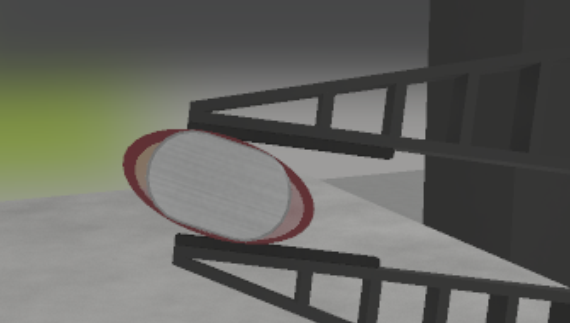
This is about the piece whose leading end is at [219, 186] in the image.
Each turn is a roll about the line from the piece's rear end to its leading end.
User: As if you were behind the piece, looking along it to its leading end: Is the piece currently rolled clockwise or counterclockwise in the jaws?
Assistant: Counterclockwise
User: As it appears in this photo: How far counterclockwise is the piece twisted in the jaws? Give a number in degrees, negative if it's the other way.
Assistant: -11
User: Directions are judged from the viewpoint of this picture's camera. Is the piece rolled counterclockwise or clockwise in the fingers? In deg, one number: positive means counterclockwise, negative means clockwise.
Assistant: -11
